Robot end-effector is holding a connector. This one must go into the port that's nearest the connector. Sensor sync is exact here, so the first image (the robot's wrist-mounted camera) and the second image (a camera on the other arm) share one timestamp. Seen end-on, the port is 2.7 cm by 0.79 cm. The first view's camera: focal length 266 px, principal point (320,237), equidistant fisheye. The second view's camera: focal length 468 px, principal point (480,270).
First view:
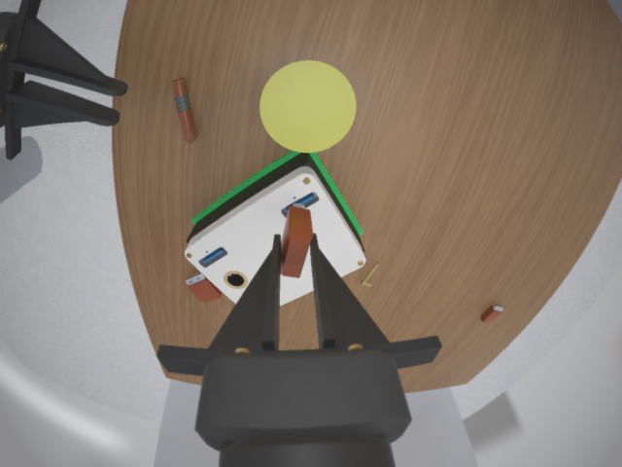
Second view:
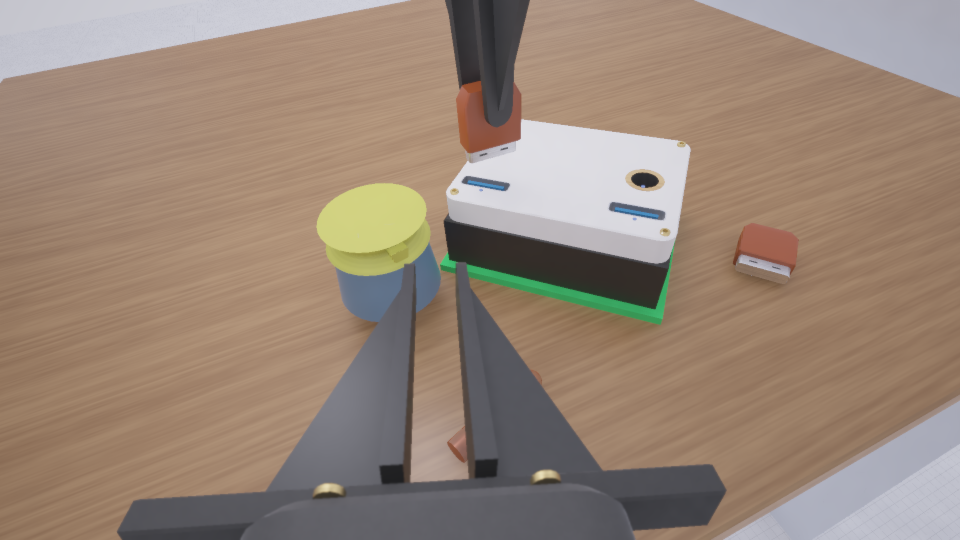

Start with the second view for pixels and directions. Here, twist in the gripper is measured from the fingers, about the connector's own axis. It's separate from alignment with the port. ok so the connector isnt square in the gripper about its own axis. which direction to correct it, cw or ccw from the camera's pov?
ccw

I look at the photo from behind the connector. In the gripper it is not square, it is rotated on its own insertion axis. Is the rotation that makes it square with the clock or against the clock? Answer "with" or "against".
against

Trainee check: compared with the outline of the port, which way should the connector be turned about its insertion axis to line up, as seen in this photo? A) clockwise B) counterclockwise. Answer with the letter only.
A

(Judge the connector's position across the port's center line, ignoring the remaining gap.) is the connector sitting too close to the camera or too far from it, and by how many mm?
too close to the camera, 1.8 mm

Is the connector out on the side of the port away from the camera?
No

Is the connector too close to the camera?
Yes.

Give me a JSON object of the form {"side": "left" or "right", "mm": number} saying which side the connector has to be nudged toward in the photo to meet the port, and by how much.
{"side": "left", "mm": 3.9}
